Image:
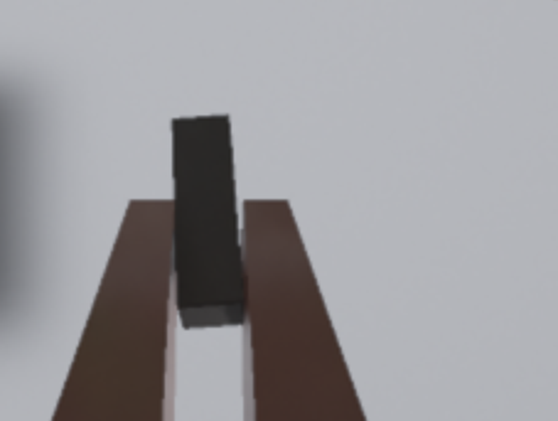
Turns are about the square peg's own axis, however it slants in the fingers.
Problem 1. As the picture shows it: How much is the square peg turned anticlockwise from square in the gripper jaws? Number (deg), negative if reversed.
4

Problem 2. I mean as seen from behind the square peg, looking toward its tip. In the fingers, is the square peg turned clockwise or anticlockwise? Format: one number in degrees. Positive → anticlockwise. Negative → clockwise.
4
